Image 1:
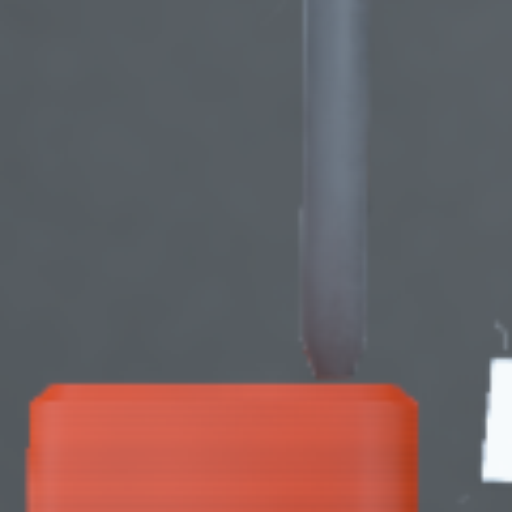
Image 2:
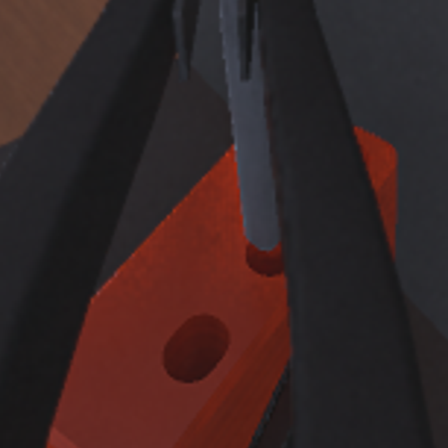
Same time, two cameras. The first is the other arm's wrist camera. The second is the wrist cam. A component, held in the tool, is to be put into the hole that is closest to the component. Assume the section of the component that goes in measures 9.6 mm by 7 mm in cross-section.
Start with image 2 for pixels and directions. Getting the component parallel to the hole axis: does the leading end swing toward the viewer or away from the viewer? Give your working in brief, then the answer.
If it were straight, the component would be seen about 39° from end-on
It's seen about 36° from end-on
Its rear end leans 39 - 36 = 3° toward the viewer, so its leading end points away from the viewer
Answer: toward
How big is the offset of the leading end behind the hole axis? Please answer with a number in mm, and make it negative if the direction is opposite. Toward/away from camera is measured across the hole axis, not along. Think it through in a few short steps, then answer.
Image 2: leading end at (269, 237), hole at (275, 247)
Image 1: leading end at (333, 375), hole at (334, 419)
Let g be the gap along the axis, d the offset away from image 2's camera, and s the offset to the right in image 2
s ≈ -1.1 mm
In image 2 it looks 1.7 mm out along the axis: 0.62 g + 0.79 d = 1.7
In image 1 it looks 4.6 mm out along the axis: 1.0 g - 0.05 d - 0.04 s = 4.6
Solving: g = 4.5 mm, d = -1.4 mm
Answer: -1.4
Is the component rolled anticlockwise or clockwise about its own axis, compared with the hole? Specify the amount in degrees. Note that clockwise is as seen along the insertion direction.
4 degrees anticlockwise
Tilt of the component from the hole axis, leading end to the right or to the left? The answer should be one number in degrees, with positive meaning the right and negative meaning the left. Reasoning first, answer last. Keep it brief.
Leading end at (269, 237)
30 mm back along its center line: (257, 119)
If it were straight, that would be at (262, 113)
The difference has a component of 5.1 px to the left
At about 5.95 px/mm, that's 5.1 / 5.95 = 0.9 mm
Its rear end leans asin(0.9 / 30) = 2° that way, so its leading end points to the right
Answer: 2
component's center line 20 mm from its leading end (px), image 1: (334, 188)
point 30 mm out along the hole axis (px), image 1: (335, 144)
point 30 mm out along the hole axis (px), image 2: (269, 126)
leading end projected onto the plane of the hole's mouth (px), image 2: (270, 254)
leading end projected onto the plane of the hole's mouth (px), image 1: (333, 418)
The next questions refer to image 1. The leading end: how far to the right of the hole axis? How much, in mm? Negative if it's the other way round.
-0.1
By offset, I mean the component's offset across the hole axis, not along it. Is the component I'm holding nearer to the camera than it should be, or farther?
It's nearer than it should be.
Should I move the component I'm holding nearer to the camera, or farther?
I should move it farther.
